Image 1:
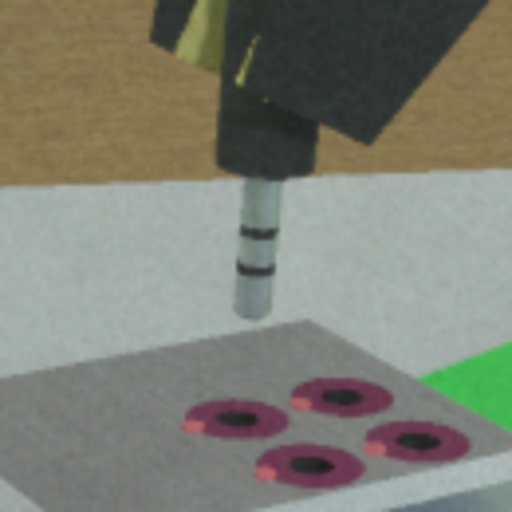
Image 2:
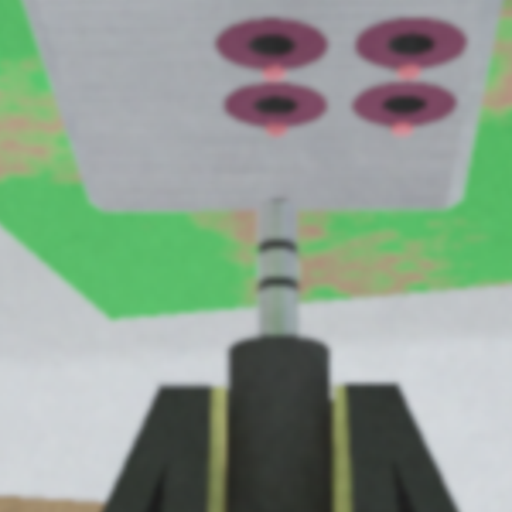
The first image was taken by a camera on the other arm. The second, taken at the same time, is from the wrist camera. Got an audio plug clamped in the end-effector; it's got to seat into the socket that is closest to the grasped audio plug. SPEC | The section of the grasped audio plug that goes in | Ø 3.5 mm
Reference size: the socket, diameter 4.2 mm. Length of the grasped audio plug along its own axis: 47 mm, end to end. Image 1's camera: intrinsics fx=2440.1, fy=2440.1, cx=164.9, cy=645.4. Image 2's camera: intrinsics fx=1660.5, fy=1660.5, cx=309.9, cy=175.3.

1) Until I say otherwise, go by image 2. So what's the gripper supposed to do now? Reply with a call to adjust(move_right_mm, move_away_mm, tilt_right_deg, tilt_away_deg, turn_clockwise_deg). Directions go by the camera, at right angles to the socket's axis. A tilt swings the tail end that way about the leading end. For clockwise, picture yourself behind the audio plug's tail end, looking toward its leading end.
adjust(-0.2, 0.8, -1, 2, 0)
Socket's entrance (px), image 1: [237, 419]
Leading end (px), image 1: [251, 315]
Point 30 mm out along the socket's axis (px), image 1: [254, 99]
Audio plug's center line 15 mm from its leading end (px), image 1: [265, 154]
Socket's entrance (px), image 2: [275, 105]
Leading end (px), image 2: [277, 203]
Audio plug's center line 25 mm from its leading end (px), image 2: [279, 477]
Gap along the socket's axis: 10 mm
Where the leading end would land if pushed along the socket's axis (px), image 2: [277, 101]
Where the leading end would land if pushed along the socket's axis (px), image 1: [245, 418]
